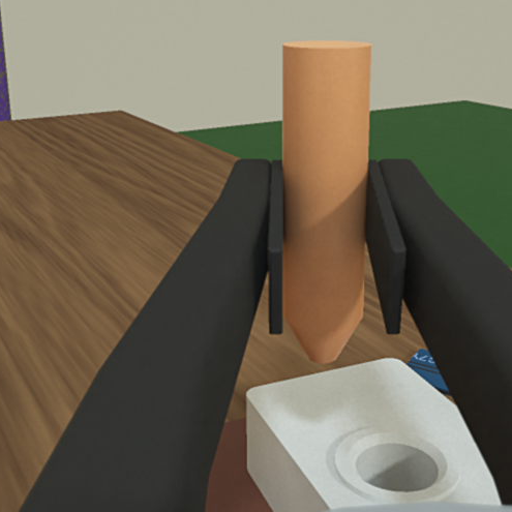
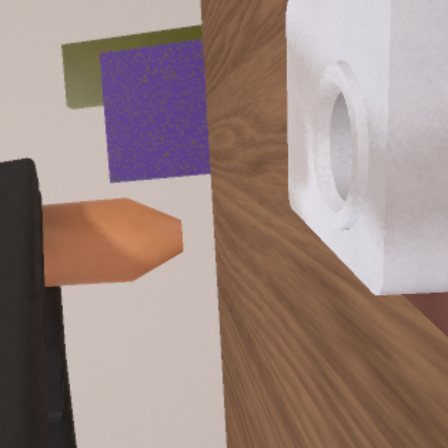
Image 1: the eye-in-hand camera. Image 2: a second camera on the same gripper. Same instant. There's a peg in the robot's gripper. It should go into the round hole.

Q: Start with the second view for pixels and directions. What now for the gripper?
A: Shift the peg 13 mm toward the top of the picture and 10 mm to the near side. Then push it straight in.
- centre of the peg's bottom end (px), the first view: (322, 356)
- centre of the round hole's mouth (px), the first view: (397, 460)
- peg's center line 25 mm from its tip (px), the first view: (323, 244)
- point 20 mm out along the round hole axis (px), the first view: (401, 379)
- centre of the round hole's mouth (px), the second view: (332, 148)
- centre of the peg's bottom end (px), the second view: (182, 235)
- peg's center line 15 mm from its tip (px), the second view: (104, 241)
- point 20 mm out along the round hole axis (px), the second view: (209, 160)
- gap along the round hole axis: 25 mm
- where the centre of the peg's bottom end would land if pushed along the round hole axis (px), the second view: (321, 225)
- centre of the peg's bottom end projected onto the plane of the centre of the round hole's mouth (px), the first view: (320, 459)
